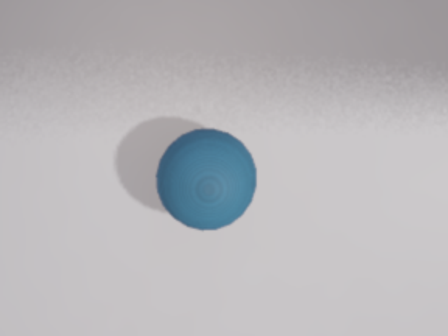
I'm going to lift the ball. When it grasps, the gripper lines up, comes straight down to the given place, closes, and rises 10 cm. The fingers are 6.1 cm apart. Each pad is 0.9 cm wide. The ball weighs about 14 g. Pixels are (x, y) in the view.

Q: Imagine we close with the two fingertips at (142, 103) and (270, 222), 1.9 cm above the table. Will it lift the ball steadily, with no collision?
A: Yes
